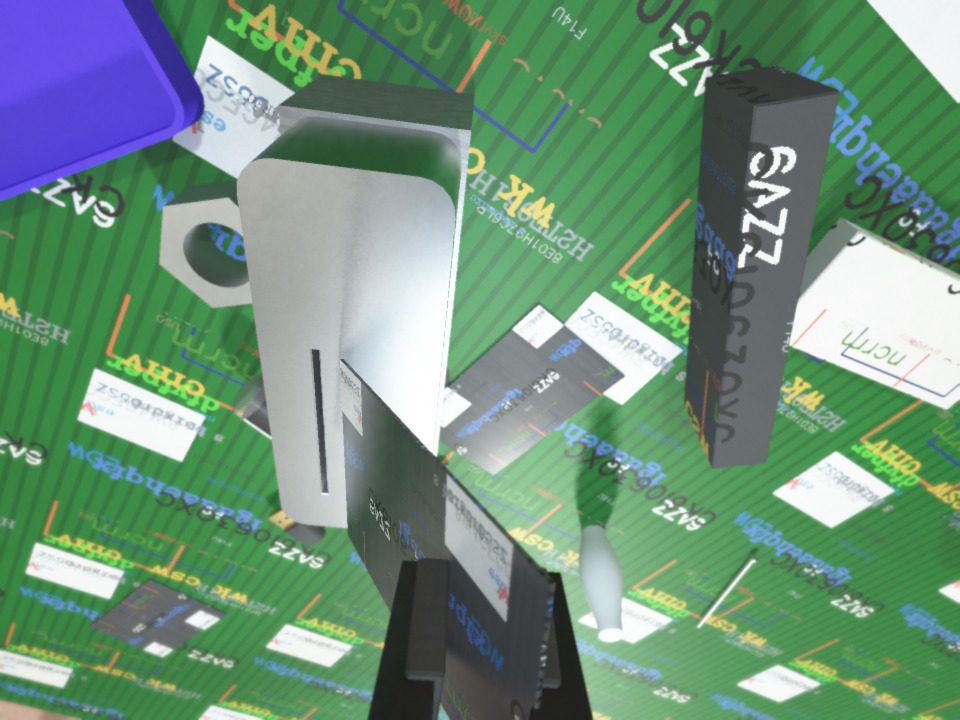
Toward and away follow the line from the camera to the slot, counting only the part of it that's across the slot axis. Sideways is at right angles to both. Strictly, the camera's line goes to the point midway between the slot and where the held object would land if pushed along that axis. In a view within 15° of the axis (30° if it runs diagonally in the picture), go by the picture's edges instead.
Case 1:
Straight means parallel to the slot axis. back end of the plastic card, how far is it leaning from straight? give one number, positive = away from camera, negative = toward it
-24.2°
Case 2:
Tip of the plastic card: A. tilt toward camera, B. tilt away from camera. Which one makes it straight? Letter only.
A
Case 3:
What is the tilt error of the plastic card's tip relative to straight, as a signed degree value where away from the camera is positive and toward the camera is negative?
+24.2°
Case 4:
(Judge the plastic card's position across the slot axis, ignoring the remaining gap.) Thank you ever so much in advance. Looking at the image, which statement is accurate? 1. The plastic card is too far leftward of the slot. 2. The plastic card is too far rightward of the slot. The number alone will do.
2
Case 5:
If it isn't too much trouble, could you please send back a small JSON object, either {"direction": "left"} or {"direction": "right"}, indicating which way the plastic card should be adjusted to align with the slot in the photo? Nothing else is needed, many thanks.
{"direction": "left"}
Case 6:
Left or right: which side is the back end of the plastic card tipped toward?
Right
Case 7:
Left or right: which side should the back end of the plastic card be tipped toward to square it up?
Left
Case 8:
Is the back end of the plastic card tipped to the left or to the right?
right
